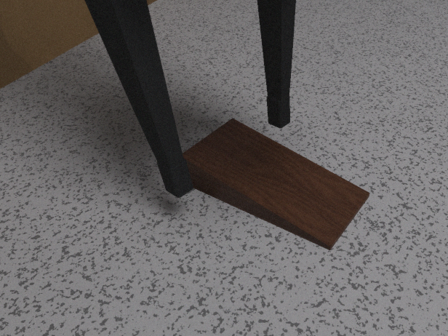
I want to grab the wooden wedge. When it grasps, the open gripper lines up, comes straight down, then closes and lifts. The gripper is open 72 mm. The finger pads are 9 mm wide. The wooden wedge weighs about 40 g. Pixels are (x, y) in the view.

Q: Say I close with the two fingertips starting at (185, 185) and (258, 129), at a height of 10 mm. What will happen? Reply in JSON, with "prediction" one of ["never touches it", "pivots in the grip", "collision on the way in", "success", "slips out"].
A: {"prediction": "success"}
